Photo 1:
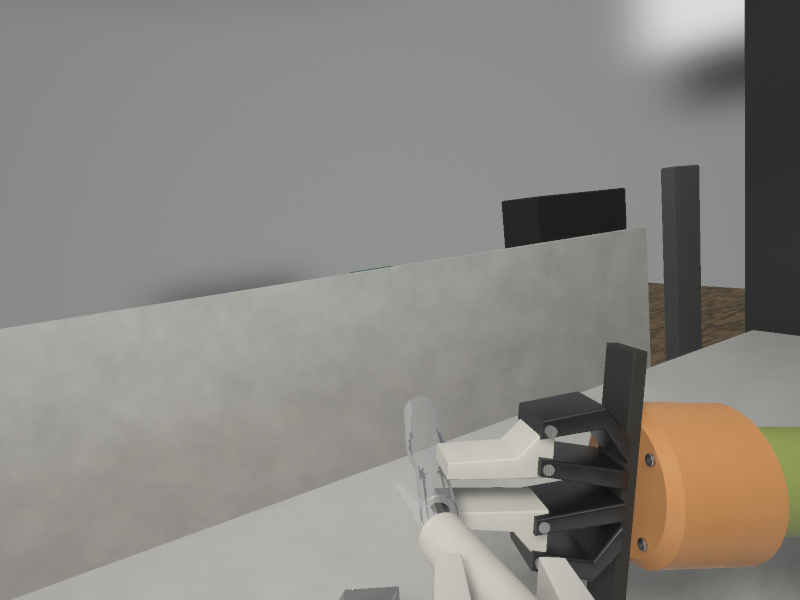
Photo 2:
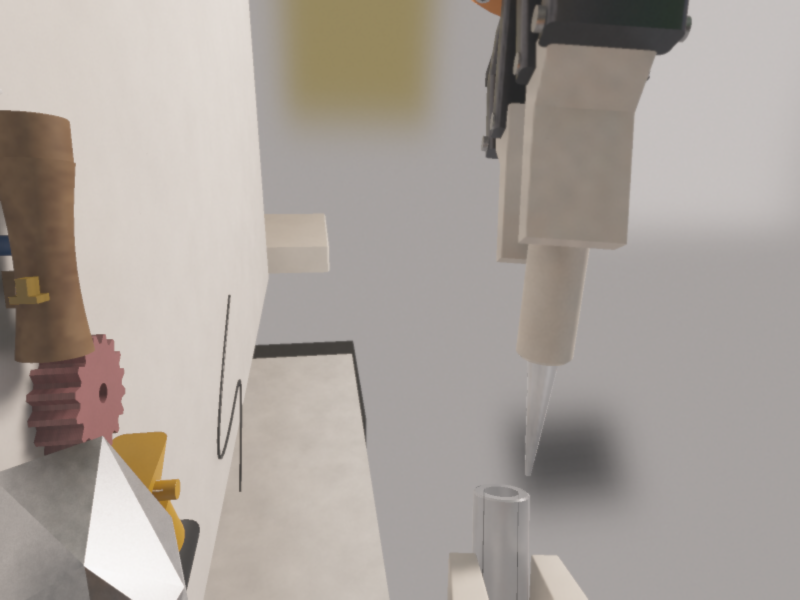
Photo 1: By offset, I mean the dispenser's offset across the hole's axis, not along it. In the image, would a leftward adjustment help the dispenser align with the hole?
No

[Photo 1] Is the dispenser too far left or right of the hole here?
left

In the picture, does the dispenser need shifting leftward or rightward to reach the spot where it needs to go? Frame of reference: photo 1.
It needs shifting rightward.

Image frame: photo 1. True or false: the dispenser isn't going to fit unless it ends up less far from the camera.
False

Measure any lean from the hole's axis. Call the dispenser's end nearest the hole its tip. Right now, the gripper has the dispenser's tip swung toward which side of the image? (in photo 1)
Left

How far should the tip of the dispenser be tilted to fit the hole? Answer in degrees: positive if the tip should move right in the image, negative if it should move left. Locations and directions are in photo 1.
+20°
